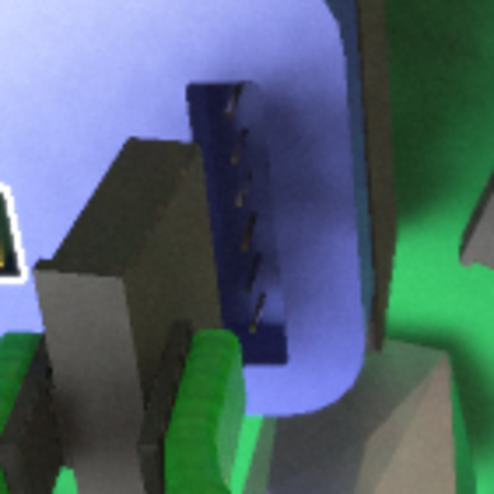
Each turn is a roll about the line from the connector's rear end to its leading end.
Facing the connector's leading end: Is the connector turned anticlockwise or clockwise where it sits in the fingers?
anticlockwise
